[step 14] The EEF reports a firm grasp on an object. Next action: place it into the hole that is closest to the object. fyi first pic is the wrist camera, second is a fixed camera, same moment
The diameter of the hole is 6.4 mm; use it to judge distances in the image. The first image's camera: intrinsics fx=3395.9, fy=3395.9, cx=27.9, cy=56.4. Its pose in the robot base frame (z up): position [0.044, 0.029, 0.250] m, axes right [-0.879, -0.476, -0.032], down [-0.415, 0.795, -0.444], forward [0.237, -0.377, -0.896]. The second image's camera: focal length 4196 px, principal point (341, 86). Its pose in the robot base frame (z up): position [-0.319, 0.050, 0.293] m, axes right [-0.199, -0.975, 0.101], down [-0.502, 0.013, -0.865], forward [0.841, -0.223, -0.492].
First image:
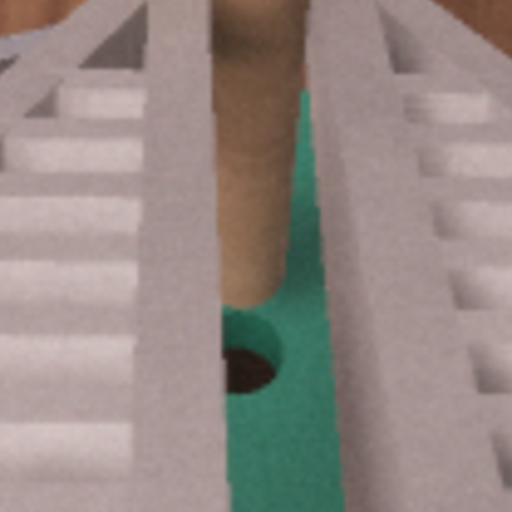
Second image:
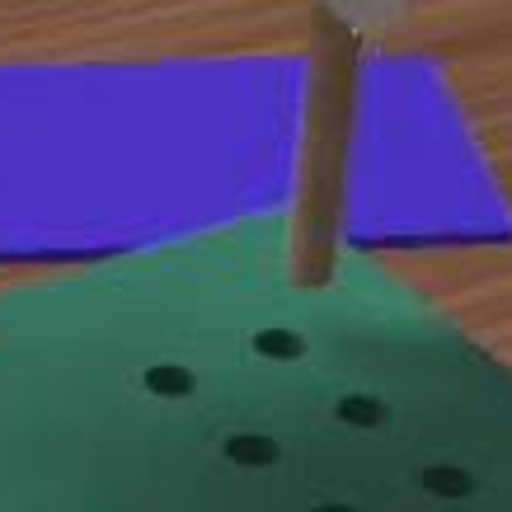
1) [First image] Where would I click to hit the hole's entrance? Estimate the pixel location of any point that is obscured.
(238, 352)
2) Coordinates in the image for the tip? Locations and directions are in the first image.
(241, 270)
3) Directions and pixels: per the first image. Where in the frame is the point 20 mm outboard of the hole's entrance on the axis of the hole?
(245, 241)
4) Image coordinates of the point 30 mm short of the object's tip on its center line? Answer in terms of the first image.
(253, 80)
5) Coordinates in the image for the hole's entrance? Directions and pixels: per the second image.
(280, 344)
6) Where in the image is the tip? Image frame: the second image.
(306, 278)
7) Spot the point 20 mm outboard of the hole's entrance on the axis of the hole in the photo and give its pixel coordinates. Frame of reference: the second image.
(297, 198)
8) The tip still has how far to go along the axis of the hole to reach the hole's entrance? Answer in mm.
8.2 mm
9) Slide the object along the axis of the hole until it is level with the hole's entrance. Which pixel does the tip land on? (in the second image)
(299, 337)
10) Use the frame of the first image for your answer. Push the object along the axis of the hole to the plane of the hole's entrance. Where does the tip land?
(238, 315)
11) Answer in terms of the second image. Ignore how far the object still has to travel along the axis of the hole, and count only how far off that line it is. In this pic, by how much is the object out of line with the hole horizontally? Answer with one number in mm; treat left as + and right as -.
-2.2 mm
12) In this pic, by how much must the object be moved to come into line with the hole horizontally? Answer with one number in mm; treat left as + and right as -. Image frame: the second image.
+2.2 mm
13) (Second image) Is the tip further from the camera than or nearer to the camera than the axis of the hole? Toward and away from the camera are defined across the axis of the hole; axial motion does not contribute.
Further
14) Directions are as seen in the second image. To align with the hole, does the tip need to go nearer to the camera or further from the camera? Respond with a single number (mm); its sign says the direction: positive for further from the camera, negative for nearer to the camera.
-1.9
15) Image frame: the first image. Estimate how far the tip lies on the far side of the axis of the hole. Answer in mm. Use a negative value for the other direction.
2.9
